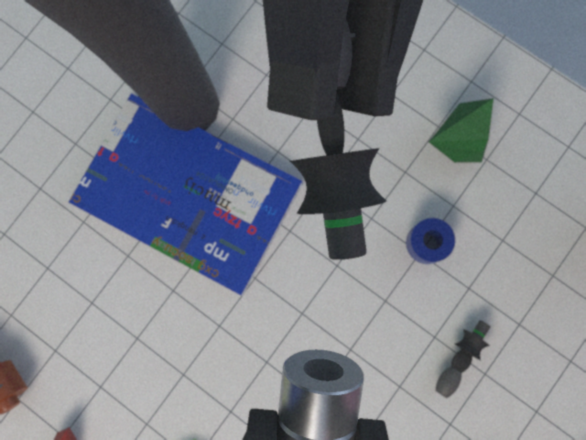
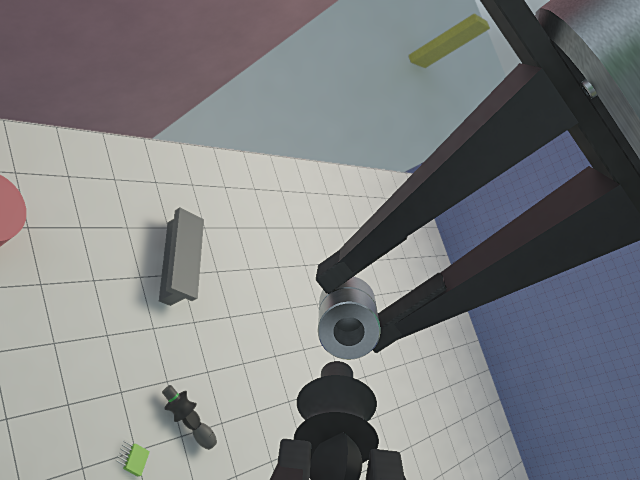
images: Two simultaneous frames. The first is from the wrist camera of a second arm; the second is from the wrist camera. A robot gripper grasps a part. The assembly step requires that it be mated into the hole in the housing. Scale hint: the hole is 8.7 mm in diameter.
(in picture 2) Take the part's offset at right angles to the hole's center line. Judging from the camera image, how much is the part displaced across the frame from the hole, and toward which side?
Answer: 3.5 mm toward the left

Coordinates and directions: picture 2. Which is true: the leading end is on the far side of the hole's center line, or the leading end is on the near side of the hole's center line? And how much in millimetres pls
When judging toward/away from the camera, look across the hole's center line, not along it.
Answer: 0.4 mm to the near side

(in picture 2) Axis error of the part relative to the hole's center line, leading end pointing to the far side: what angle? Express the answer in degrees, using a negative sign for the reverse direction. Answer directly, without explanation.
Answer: -18.0

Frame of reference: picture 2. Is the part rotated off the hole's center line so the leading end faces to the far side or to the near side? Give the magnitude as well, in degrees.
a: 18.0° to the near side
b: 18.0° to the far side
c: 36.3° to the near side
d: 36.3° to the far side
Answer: a

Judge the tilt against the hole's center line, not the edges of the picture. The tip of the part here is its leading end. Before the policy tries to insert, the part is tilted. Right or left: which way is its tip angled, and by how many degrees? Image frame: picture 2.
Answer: Right, 1.6 degrees

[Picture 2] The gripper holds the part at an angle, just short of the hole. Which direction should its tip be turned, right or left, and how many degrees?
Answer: Left, 1.6 degrees

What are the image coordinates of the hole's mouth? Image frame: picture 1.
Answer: (323, 369)

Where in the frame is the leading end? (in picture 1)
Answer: (348, 256)

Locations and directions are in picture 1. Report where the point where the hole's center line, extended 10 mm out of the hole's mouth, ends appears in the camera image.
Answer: (328, 327)

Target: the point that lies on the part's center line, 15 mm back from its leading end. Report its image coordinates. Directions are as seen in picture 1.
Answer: (338, 183)

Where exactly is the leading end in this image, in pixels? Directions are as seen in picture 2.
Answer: (337, 372)

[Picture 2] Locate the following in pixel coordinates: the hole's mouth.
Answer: (349, 331)

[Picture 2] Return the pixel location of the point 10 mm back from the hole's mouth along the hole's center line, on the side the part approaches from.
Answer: (349, 346)

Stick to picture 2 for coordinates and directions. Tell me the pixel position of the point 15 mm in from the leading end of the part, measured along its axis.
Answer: (336, 420)

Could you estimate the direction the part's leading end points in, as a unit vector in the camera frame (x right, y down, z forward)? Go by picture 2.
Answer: [0.03, -0.55, 0.83]

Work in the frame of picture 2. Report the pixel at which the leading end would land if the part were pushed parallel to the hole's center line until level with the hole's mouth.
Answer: (336, 330)

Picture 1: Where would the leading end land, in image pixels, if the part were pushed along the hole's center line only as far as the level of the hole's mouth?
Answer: (333, 364)
